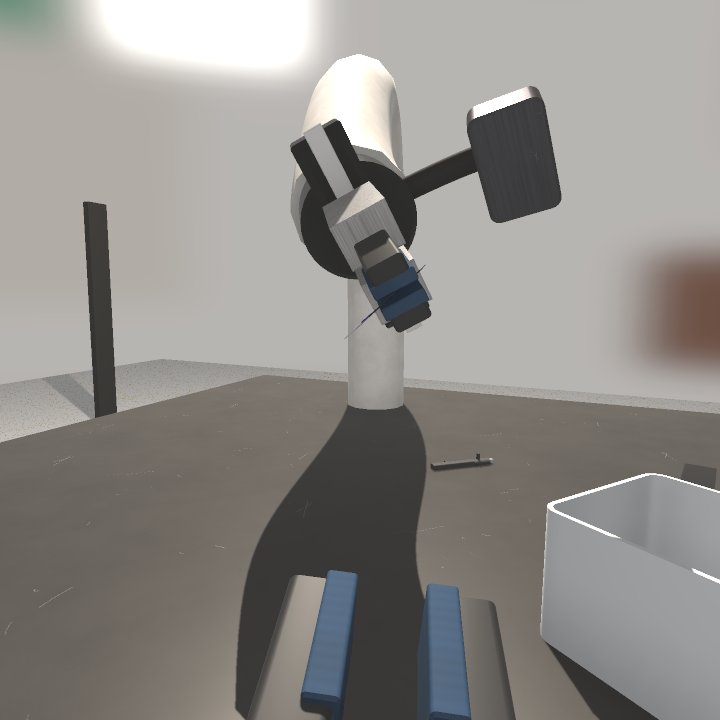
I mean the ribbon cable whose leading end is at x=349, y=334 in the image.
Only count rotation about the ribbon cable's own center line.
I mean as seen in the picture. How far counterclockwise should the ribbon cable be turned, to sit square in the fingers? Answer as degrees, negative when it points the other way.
-29
